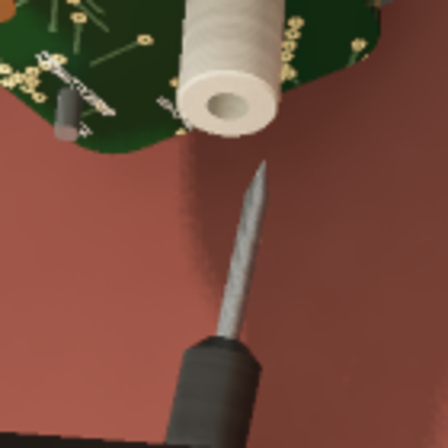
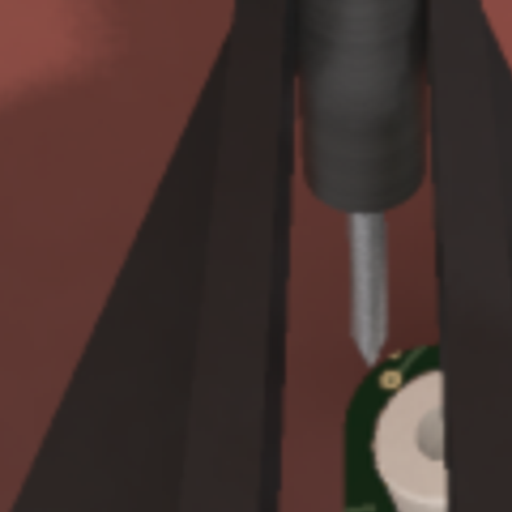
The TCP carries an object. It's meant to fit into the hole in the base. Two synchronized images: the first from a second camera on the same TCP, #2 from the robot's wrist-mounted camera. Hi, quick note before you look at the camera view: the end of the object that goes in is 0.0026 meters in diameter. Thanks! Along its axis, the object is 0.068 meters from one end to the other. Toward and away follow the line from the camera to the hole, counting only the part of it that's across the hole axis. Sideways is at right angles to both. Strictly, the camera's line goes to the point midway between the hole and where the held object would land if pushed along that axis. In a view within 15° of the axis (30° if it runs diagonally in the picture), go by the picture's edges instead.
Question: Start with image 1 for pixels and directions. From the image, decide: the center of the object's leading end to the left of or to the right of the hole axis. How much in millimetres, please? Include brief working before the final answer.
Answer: Tip at (264, 162), hole at (228, 106)
Gap along the axis ≈ 7.9 mm
Pushed straight in, it lands at (267, 104)
Its miss has a component of 39.6 px to the right
Scale that way ≈ 8.78 px/mm
Offset = 39.6 / 8.78 = 4.5 mm
Final answer: 4.5 mm right
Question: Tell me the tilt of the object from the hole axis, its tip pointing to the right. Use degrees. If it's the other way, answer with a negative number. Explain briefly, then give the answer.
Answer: Tip at (264, 162)
30 mm back along its center line: (210, 418)
If it were straight, that would be at (248, 405)
The difference has a component of 37.2 px to the left
At about 9.46 px/mm, that's 37.2 / 9.46 = 3.9 mm
Its rear end leans asin(3.9 / 30) = 7° that way, so its tip points to the right
Final answer: 7
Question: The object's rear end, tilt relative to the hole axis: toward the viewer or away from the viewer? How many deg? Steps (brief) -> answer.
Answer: If it were straight, the object would be seen about 55° from end-on
It's seen about 66° from end-on
Its rear end leans 66 - 55 = 11° away from the viewer, so its tip points toward the viewer
Final answer: 11° away
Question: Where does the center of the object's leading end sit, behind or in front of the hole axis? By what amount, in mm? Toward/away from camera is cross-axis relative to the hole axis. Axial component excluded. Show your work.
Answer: Image 1: tip at (264, 162), hole at (228, 106)
Image 2: tip at (370, 363), hole at (445, 432)
Let g be the gap along the axis, d the offset away from image 1's camera, and s the offset to the right in image 1
s ≈ 4.5 mm
In image 1 it looks 5.7 mm out along the axis: 0.79 g + 0.61 d - 0.01 s = 5.7
In image 2 it looks -3.2 mm across the axis (right is positive): 0.83 d - 0.56 s = -3.2
Solving: g = 7.9 mm, d = -0.8 mm
Final answer: 0.8 mm in front
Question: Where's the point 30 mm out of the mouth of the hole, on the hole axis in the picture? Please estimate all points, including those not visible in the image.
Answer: (210, 338)
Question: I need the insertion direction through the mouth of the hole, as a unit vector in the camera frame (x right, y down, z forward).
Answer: [0.07, -0.93, 0.37]
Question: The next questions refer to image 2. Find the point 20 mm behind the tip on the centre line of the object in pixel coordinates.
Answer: (365, 195)
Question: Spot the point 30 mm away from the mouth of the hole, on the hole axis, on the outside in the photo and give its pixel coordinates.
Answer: (353, 217)
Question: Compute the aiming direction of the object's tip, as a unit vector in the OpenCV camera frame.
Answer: [-0.01, 0.77, 0.64]
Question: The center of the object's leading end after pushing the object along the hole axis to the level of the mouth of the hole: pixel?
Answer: (394, 415)
